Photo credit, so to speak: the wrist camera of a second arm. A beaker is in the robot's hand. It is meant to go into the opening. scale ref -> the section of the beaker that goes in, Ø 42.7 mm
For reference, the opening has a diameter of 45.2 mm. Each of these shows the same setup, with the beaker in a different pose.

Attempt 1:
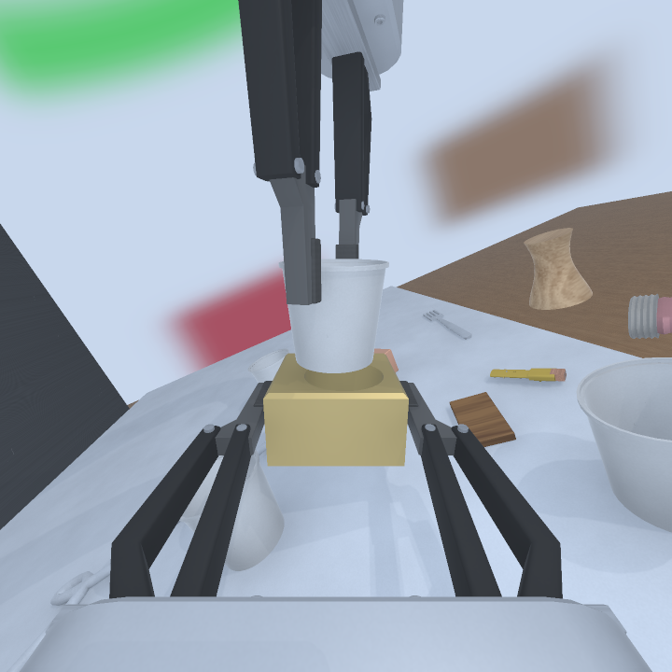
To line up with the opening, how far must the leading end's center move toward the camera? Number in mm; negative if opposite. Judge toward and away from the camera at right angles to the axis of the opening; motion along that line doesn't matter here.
-1

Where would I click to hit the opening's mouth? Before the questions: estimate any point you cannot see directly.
(343,374)

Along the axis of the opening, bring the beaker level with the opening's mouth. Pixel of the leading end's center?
(334,375)

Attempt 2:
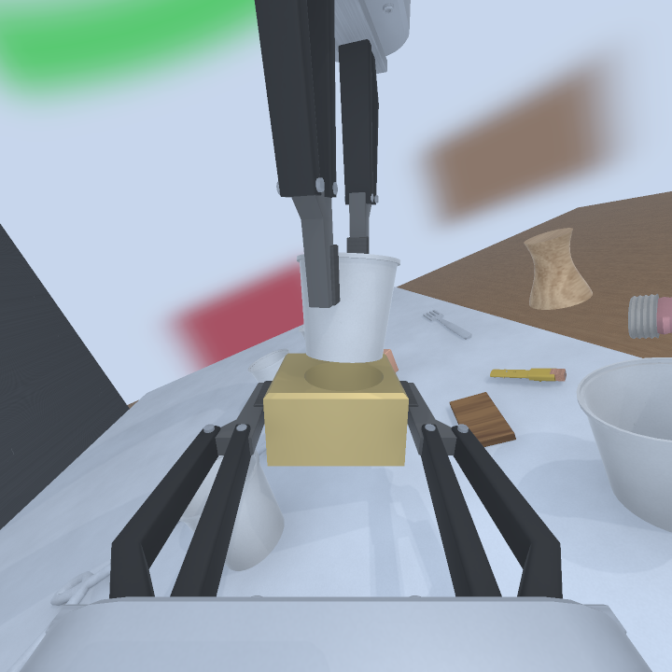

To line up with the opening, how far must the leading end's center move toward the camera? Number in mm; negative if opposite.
0

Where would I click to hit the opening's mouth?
(343,374)

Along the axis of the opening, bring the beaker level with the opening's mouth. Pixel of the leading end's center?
(343,374)

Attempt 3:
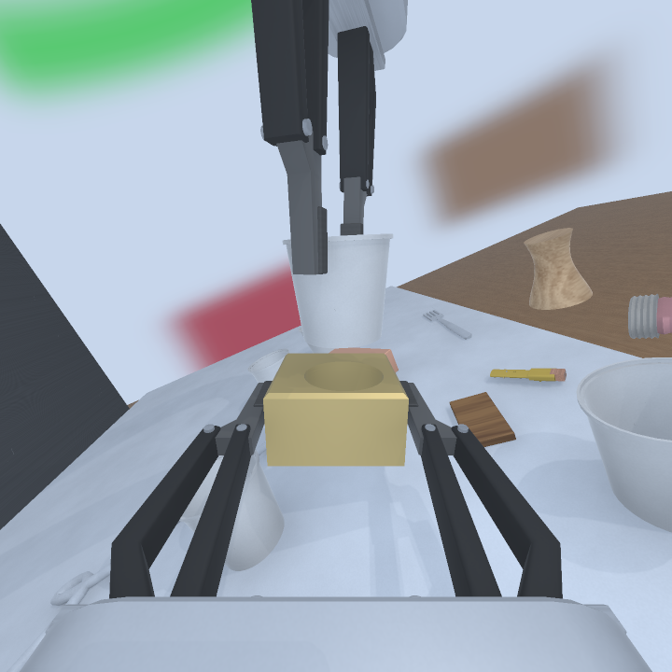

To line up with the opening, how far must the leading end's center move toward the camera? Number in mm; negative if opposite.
0

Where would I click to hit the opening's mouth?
(343,374)

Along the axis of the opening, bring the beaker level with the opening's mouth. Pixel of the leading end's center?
(342,374)
